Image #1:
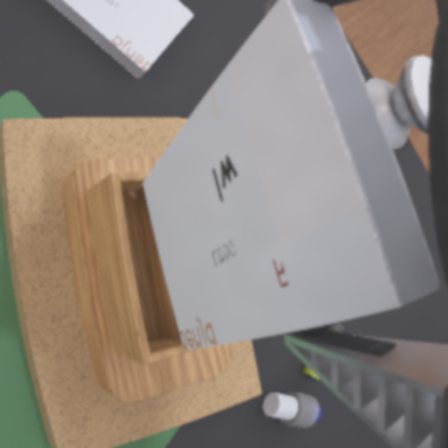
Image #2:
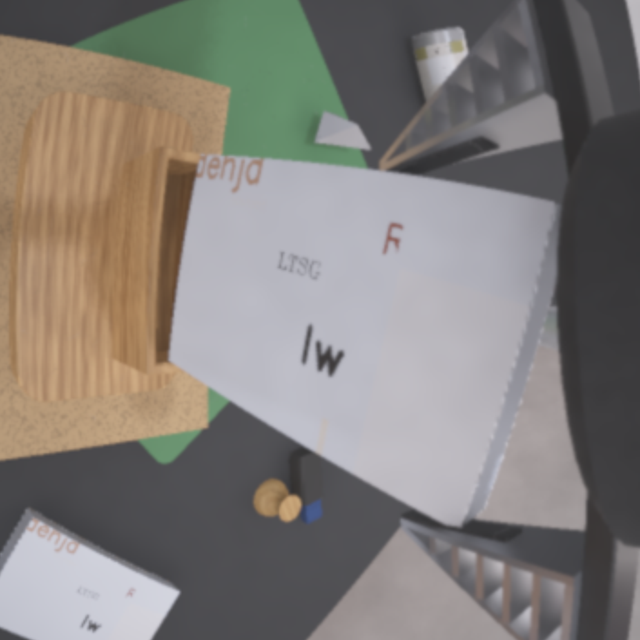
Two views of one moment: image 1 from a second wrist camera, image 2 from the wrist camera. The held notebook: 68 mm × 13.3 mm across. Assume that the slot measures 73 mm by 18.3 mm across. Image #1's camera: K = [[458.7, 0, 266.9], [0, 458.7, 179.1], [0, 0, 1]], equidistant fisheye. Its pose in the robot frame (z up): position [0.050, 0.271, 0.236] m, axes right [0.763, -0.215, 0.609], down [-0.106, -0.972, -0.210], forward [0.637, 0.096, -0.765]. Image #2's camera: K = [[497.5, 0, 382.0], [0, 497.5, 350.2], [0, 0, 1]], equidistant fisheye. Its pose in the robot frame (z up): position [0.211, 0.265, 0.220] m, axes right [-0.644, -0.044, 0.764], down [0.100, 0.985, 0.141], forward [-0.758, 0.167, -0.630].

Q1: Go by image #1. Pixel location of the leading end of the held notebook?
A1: (177, 261)
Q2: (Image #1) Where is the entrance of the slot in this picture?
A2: (154, 264)
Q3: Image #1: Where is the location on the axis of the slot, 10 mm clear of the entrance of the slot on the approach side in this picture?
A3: (164, 263)
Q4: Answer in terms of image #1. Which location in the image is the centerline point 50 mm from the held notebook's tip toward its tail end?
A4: (231, 223)
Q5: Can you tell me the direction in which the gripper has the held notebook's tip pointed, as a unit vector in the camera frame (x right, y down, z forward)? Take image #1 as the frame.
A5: [-0.49, 0.38, 0.79]
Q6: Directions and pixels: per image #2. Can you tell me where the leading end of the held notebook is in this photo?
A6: (198, 260)
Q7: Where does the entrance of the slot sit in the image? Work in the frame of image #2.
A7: (182, 261)
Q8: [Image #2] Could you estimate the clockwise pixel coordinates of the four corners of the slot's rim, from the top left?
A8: (169, 157), (212, 165), (200, 360), (156, 364)
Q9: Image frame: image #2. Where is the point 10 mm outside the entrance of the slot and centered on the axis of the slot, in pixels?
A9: (195, 261)
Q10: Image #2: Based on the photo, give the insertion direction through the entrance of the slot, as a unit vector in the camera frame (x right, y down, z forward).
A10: [-0.76, -0.14, 0.63]
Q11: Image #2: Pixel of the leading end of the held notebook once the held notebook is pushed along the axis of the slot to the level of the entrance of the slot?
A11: (176, 260)
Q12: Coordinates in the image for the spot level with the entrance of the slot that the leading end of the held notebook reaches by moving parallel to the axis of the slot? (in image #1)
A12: (160, 263)
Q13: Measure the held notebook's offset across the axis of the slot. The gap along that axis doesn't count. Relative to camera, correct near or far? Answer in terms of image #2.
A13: Far
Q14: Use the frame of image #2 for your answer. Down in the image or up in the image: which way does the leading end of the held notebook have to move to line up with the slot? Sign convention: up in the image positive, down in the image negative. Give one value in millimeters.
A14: -0.2
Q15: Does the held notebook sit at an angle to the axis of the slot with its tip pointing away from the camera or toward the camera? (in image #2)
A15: Toward
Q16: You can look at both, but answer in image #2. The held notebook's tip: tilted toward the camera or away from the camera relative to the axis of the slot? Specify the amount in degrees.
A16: Toward, 5 degrees
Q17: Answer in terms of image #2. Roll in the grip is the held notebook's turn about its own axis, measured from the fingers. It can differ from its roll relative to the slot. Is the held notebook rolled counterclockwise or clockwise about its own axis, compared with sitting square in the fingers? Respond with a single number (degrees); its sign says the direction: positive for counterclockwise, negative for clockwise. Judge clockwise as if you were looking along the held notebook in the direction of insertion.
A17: 2
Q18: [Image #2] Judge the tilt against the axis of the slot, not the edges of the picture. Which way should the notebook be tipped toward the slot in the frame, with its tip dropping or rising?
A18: dropping
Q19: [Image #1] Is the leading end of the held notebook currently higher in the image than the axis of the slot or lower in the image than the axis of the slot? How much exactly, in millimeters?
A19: 0.0 mm
